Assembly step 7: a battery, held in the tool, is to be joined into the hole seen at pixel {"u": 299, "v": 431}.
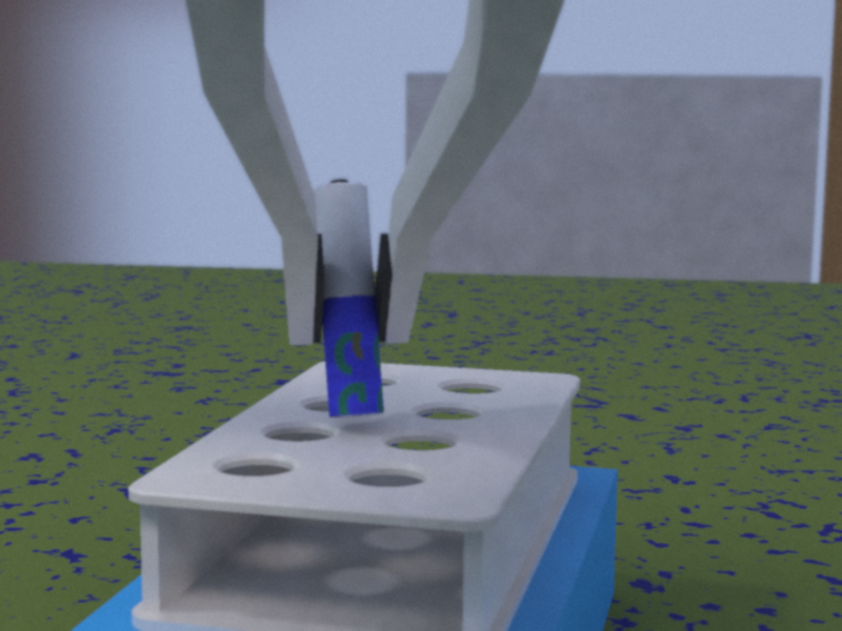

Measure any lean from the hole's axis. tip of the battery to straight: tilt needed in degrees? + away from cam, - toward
+15°

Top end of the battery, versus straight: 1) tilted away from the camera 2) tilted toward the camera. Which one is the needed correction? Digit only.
2

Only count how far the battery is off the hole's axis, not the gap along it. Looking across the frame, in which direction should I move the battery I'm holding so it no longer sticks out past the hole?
To the left.

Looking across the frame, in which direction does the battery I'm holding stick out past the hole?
To the right.

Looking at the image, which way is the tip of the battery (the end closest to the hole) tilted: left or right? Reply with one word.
right

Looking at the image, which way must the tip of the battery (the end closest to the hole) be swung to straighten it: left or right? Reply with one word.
left
